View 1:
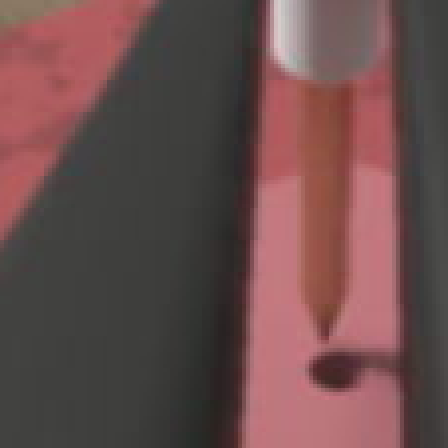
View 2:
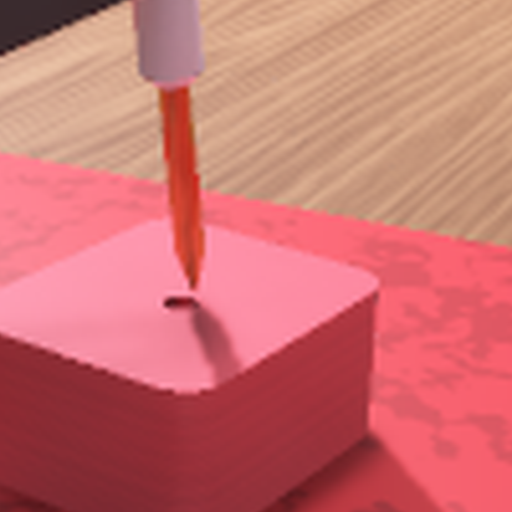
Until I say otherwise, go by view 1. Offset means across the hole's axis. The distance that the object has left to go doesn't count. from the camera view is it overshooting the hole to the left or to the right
to the left
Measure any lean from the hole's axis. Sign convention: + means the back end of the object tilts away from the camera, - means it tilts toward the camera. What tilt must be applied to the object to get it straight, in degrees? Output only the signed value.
+7
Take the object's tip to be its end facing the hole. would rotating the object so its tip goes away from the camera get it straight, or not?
no
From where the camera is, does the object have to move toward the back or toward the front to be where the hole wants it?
front
